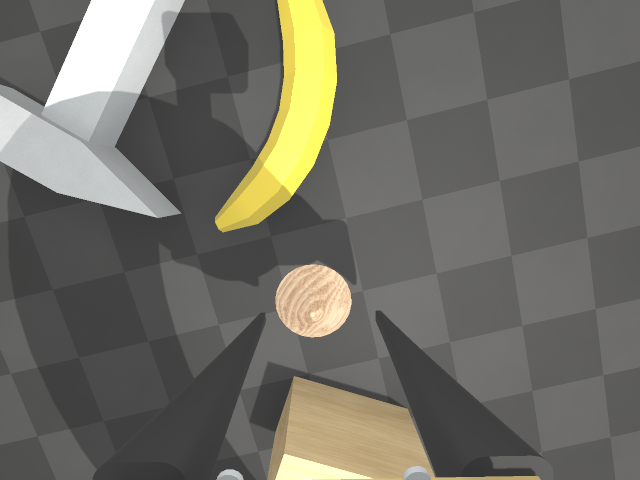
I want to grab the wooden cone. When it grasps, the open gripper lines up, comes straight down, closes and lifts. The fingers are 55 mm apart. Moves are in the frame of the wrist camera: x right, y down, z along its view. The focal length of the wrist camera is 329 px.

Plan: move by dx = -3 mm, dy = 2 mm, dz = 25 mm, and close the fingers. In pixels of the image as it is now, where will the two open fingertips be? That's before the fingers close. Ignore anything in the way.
(268, 310) and (363, 308)

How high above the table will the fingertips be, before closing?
12 mm

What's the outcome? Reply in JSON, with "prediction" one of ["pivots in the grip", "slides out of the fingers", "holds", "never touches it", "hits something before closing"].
{"prediction": "slides out of the fingers"}
